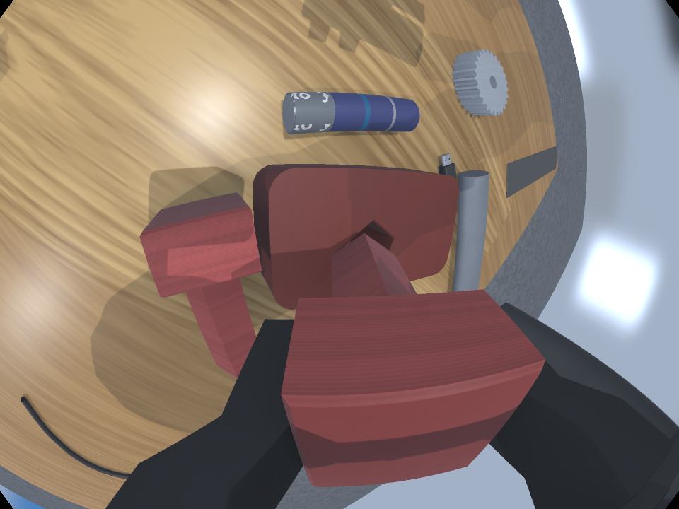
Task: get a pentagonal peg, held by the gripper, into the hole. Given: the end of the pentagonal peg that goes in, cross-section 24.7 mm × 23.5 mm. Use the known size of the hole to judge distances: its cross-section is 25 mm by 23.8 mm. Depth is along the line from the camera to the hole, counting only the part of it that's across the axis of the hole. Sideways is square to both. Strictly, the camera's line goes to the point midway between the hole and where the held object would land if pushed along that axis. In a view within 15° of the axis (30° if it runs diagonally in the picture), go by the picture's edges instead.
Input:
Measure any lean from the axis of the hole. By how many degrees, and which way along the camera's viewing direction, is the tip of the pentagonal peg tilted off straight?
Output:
22° away from the camera
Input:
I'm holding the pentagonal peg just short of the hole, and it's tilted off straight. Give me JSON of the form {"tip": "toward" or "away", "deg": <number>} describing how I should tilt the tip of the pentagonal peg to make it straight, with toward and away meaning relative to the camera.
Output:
{"tip": "toward", "deg": 22}
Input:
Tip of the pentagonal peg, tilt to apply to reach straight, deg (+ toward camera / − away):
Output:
22°
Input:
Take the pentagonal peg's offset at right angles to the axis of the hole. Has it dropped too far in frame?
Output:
Yes
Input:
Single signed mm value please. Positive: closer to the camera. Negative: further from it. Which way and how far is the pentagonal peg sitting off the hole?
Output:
4.5
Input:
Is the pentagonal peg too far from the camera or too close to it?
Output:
Too close to the camera, by 4.5 mm.
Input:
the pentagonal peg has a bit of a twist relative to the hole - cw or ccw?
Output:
ccw
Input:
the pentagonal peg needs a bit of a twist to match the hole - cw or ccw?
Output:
cw
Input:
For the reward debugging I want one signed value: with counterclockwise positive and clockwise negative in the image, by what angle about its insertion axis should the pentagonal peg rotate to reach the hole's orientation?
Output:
-3°
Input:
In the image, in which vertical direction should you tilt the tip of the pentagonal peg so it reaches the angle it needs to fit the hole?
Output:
Down
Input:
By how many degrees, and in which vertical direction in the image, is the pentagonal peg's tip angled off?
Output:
15° up
